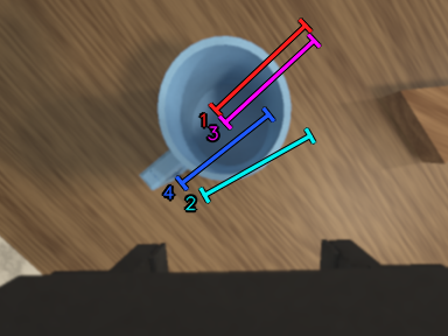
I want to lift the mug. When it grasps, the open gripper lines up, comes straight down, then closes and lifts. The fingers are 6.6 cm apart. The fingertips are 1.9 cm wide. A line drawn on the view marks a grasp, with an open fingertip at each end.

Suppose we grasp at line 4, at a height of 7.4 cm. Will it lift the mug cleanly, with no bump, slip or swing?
No.
